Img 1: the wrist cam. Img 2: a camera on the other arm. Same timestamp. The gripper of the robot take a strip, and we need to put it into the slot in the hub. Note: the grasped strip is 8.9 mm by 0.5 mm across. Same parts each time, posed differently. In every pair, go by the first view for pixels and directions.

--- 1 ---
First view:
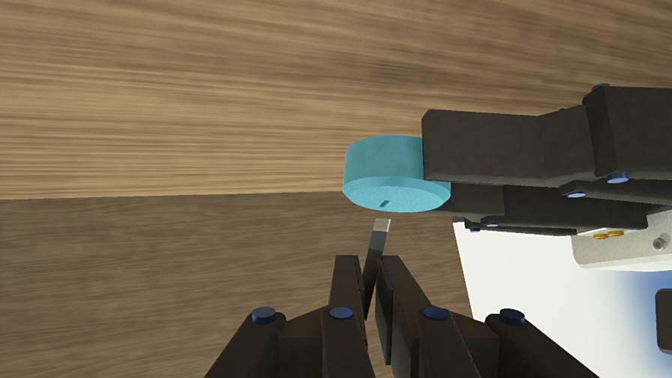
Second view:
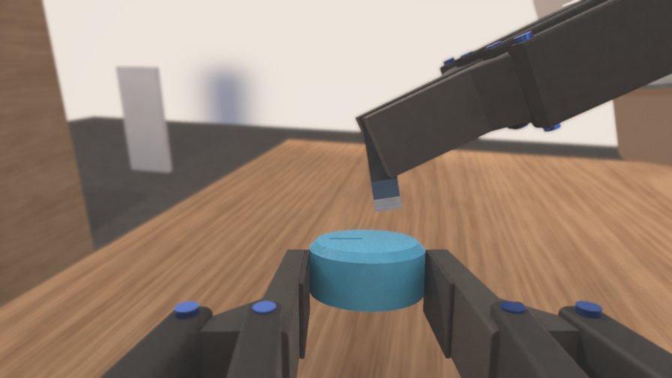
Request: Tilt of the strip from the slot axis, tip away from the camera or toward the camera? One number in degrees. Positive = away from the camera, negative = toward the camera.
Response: -6.4
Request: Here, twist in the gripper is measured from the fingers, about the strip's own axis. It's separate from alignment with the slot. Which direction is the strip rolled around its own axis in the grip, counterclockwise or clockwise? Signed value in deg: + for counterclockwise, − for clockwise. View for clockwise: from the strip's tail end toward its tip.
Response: -22.2
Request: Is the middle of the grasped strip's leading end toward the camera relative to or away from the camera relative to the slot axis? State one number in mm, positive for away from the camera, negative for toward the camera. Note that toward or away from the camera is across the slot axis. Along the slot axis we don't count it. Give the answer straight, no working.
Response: -14.6

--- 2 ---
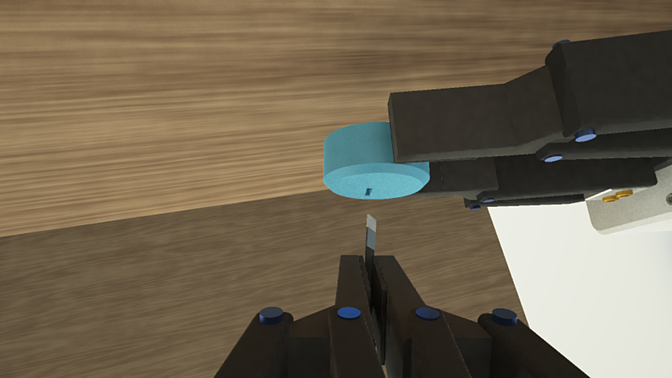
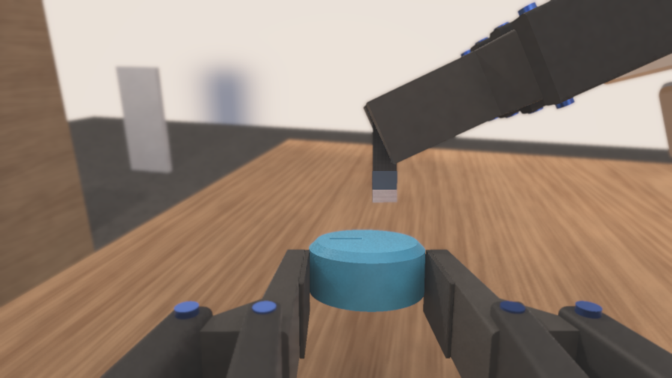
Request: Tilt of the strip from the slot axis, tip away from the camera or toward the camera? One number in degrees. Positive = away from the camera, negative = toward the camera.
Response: 0.4
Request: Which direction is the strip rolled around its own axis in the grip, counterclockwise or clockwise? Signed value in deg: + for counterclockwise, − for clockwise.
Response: 21.7
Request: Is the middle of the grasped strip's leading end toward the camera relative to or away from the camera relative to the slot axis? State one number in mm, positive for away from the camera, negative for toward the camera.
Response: -12.3

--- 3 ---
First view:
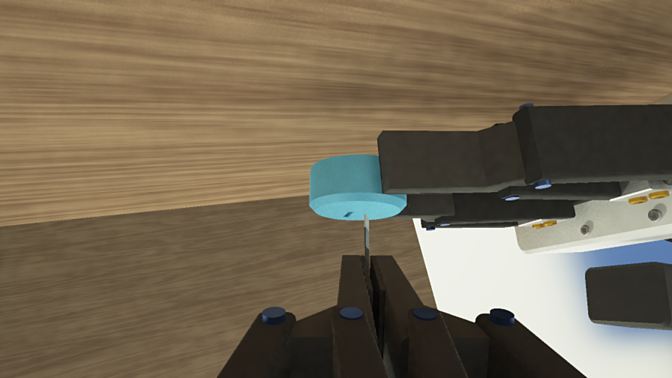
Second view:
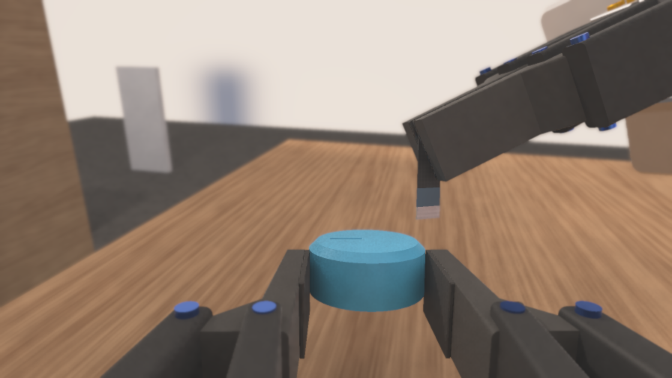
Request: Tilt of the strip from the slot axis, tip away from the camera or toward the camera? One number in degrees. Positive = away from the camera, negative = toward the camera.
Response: -0.1
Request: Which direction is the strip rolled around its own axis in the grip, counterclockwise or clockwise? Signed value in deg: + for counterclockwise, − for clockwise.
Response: 11.8
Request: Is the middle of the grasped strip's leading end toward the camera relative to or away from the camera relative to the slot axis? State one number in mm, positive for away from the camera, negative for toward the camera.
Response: -25.7
